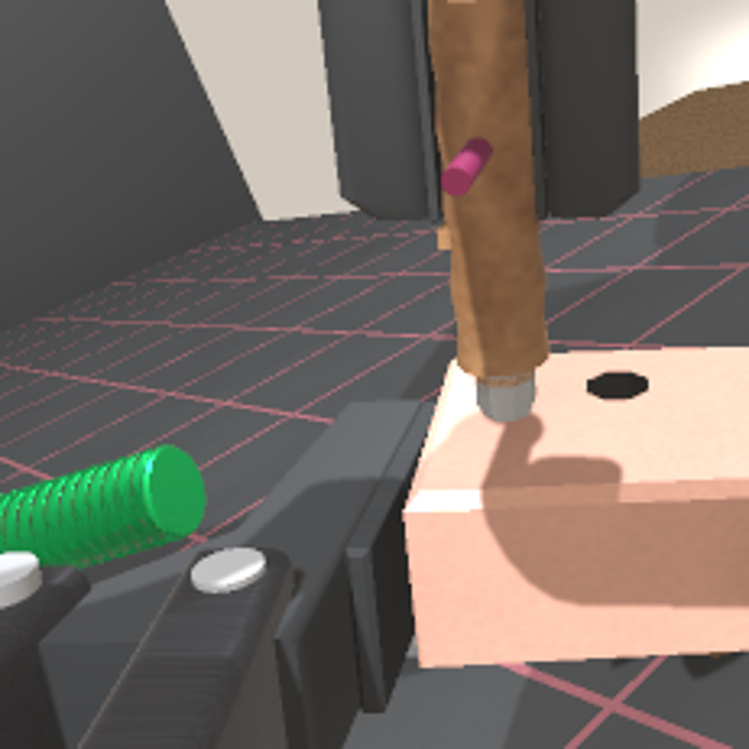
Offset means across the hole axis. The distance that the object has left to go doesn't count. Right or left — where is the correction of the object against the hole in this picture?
Right

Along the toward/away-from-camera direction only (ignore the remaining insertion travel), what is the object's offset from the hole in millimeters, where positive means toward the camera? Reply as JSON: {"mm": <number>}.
{"mm": 5}

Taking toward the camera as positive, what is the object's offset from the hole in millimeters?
5 mm
